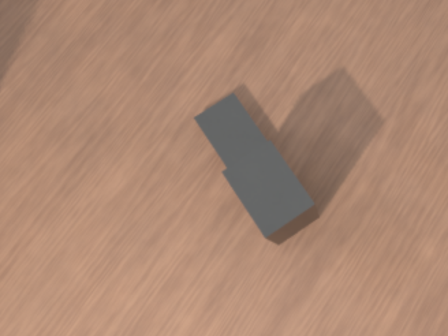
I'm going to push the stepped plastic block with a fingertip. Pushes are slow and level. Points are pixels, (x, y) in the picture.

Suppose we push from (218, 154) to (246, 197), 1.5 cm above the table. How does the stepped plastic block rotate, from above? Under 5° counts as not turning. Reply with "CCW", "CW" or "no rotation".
CCW
